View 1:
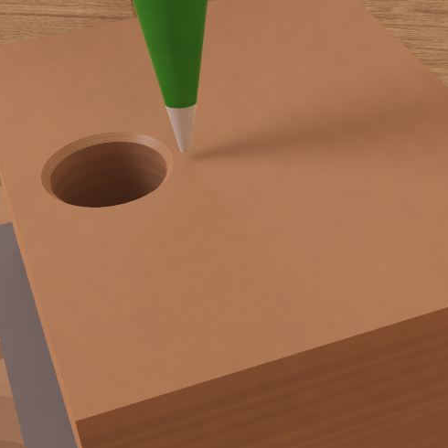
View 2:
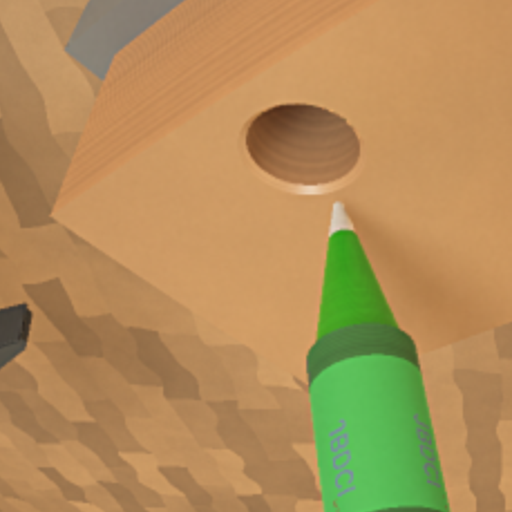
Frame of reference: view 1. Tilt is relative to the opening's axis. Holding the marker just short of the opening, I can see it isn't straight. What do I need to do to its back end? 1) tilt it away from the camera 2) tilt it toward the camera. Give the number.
2
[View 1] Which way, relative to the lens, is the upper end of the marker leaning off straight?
Away from the lens
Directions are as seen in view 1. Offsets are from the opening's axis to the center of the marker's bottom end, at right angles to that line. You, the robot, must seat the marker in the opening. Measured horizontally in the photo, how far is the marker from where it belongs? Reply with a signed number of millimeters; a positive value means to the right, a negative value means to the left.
+11.9 mm
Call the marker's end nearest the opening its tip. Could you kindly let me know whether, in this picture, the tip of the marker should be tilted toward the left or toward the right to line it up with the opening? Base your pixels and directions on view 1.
The tip should be tilted toward the right.
